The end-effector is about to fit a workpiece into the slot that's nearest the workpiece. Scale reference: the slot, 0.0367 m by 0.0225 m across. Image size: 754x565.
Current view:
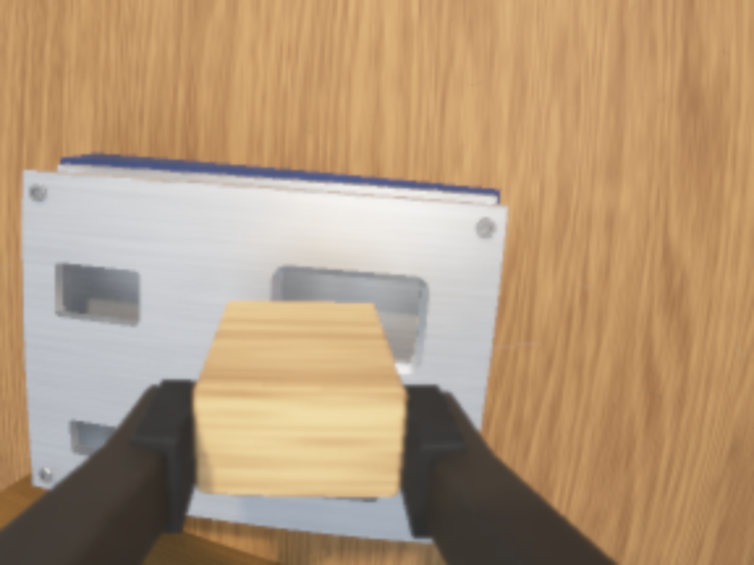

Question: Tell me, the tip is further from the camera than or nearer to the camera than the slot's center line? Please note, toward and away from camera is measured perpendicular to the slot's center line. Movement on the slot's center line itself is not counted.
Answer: further

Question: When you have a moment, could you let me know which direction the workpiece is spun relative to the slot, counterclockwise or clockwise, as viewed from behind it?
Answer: Counterclockwise

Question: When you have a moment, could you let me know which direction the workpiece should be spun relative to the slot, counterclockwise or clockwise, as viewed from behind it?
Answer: Clockwise
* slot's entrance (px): (347, 320)
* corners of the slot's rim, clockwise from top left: (279, 272), (422, 284), (413, 367), (274, 354)
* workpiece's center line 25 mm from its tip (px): (299, 381)
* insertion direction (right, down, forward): [0.13, -0.14, 0.98]
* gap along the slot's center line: 18.2 mm
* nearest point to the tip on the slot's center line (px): (342, 341)
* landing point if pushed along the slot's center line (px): (309, 322)
